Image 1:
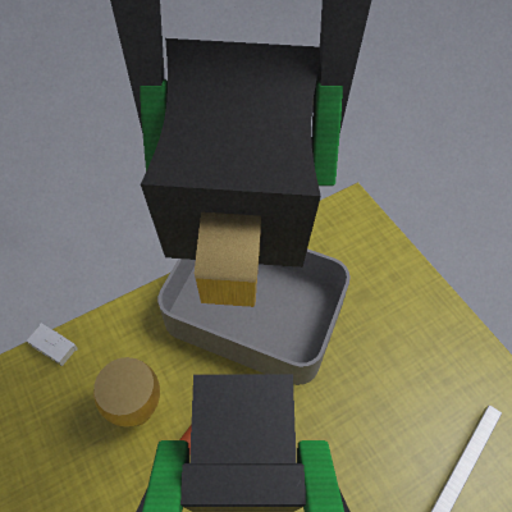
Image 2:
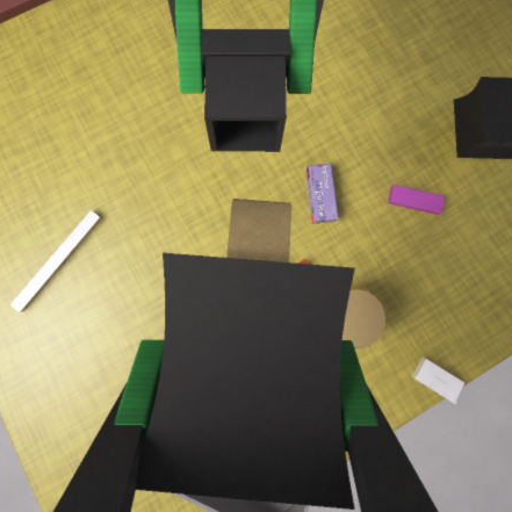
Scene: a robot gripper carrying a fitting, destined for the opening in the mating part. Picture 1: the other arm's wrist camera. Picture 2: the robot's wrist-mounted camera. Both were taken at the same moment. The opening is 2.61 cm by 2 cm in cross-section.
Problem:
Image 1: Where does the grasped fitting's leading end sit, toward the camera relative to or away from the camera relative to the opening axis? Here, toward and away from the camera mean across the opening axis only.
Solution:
toward
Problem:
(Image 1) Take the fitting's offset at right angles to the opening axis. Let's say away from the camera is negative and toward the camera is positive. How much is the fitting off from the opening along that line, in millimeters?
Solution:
+4.2 mm
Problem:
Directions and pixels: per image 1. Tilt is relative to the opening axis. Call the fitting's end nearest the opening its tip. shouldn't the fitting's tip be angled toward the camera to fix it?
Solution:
yes
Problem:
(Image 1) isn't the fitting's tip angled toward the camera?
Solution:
no
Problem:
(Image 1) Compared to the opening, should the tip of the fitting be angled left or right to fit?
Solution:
Right.
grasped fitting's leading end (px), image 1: [226, 293]
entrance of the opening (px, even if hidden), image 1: [243, 388]
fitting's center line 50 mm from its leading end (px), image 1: [240, 144]
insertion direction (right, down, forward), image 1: [0.00, 0.89, -0.46]
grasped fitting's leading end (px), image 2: [260, 211]
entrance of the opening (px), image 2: [245, 136]
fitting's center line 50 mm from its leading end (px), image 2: [247, 393]
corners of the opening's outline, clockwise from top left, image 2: [212, 120], [278, 120], [274, 149], [216, 149]
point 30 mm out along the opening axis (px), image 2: [245, 227]
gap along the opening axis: 25.8 mm
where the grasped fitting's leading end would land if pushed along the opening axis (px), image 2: [260, 131]
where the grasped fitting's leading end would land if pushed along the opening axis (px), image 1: [225, 384]
